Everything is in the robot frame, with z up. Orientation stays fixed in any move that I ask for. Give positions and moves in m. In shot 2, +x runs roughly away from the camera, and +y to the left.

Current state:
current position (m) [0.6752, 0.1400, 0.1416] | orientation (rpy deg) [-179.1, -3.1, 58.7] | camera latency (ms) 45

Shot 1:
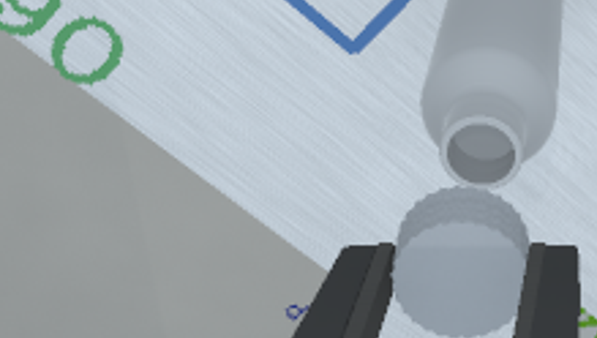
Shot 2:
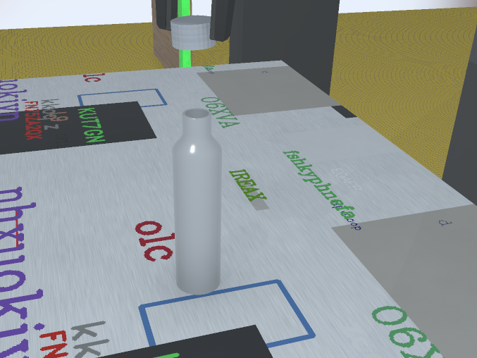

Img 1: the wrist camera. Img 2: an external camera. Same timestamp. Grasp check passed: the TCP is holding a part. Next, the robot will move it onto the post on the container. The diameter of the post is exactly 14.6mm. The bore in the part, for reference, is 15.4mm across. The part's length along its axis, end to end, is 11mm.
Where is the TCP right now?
[0.6752, 0.1400, 0.1416]

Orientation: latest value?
[-179.1, -3.1, 58.7]

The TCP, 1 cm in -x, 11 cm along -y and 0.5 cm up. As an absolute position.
[0.6652, 0.0300, 0.1466]
